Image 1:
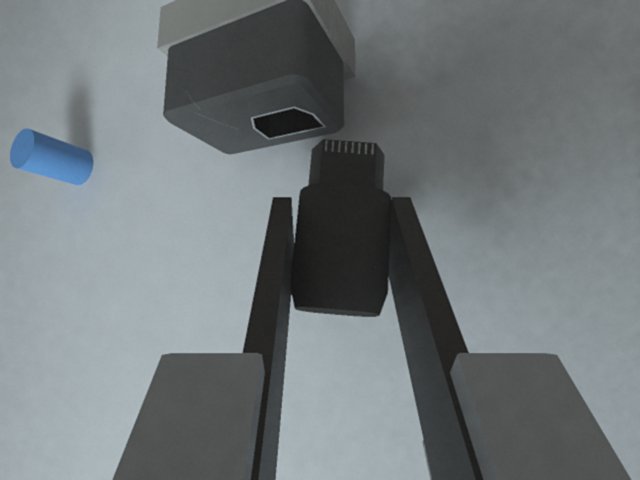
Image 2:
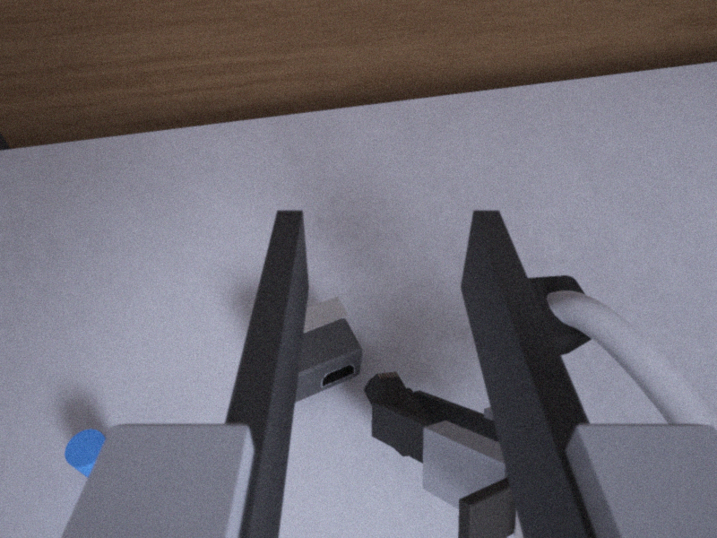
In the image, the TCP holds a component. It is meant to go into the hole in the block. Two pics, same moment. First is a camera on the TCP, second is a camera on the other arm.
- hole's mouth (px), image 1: (284, 123)
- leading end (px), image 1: (347, 153)
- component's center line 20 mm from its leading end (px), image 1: (343, 214)
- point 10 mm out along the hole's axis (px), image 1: (284, 150)
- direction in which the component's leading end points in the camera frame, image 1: [0.08, -0.96, 0.27]
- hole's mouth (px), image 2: (338, 374)
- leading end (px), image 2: (381, 380)
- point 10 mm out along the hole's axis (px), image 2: (344, 388)
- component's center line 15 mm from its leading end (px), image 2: (392, 399)
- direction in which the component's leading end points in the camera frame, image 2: [-0.41, -0.64, 0.65]
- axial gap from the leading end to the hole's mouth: 16 mm
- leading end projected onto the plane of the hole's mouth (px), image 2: (370, 360)
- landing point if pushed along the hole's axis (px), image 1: (347, 106)
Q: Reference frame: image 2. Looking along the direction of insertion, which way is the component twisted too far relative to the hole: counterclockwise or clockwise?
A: clockwise
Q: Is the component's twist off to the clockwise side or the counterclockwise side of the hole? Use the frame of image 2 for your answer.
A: clockwise
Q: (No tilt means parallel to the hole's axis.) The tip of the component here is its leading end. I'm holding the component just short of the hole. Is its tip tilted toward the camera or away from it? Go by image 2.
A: Away from the camera.
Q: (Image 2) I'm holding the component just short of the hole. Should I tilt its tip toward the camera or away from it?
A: Toward the camera.
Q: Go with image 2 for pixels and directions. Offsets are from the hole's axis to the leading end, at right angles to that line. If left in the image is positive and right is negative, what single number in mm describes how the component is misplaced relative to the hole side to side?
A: -23 mm
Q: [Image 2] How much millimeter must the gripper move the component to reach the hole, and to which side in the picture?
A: 23 mm to the left
